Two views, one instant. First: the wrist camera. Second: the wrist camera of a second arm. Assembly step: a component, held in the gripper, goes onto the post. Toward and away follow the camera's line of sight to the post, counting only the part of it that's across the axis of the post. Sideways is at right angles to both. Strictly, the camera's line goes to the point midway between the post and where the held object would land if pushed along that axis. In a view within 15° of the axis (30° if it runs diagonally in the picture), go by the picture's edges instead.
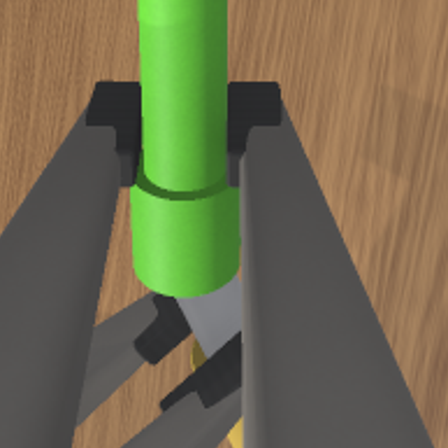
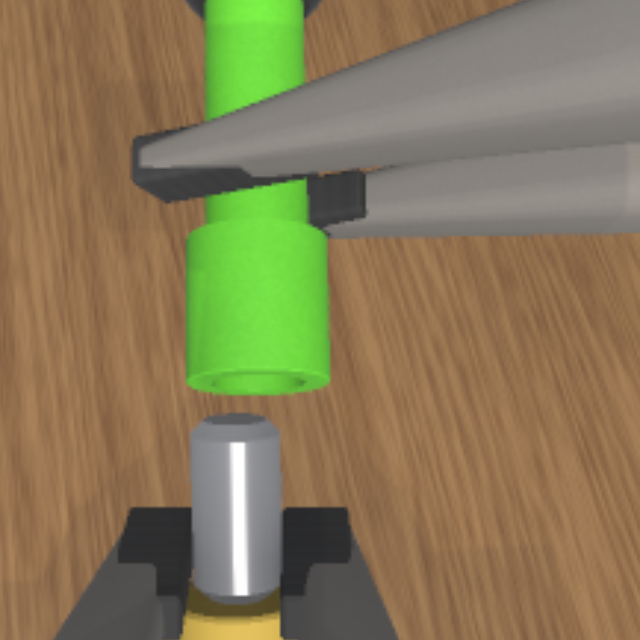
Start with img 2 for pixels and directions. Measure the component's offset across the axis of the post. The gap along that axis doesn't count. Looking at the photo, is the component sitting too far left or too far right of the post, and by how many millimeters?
Too far right, 3.5 mm

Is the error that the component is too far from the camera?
No

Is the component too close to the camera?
Yes.

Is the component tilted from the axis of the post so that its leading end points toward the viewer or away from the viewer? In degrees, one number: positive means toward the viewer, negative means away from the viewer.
20

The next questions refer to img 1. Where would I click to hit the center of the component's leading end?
[187, 260]

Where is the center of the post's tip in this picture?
[195, 263]

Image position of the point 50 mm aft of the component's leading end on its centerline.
[183, 22]

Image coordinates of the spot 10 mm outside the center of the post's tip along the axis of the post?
[178, 228]

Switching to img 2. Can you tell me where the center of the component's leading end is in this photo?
[258, 383]

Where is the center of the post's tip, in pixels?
[234, 419]

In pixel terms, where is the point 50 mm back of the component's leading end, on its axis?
[254, 58]

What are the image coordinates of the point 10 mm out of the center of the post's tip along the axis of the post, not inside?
[233, 350]

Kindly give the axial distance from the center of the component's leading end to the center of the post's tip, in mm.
5.4 mm

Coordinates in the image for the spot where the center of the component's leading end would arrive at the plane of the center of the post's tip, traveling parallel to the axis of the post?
[259, 420]

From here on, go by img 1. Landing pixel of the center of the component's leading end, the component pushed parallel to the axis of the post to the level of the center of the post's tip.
[196, 278]
